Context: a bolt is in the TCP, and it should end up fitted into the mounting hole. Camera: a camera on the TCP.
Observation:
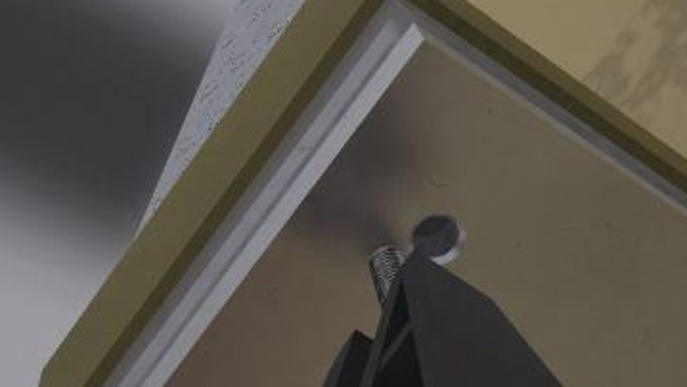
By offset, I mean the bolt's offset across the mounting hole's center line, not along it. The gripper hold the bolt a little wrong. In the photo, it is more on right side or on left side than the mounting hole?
Left side
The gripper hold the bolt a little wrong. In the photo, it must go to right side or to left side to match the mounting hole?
Right side
